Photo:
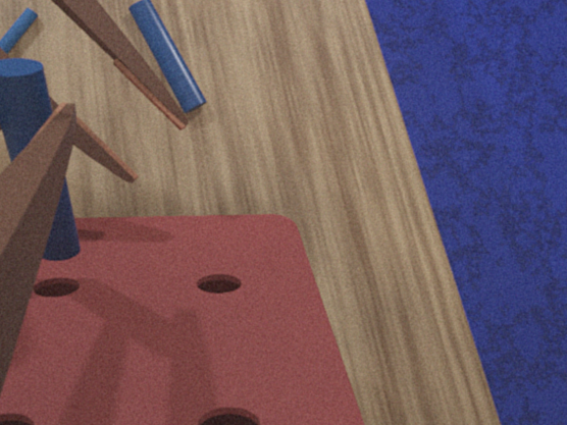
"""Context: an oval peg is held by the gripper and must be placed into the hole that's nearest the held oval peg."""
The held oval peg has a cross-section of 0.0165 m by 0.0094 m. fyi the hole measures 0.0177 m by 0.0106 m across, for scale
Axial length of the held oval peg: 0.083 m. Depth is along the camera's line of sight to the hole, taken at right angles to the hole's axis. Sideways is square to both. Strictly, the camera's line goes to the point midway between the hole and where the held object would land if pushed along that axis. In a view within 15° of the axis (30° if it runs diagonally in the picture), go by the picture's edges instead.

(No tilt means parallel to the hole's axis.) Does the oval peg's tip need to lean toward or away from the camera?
It needs to lean toward the camera.

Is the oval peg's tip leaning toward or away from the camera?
It's leaning away from the camera.

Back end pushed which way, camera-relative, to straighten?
Away from the camera.

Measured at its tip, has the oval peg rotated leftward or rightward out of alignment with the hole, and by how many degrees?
Rightward, 5°

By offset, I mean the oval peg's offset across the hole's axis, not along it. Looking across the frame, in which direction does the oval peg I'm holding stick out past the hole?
To the right.

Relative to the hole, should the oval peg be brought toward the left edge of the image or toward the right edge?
It should be brought toward the left edge.

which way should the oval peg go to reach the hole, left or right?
left
